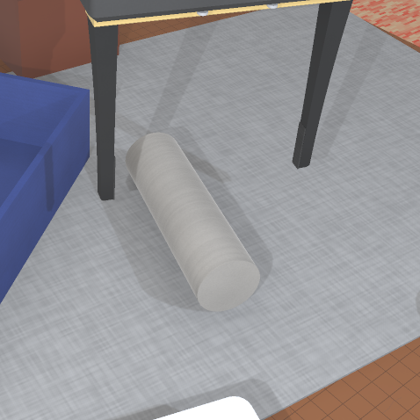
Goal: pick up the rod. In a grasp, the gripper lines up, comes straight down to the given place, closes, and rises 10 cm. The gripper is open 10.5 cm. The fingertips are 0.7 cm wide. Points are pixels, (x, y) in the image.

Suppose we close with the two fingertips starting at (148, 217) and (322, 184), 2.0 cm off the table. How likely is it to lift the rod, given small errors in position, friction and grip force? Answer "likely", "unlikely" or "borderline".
borderline
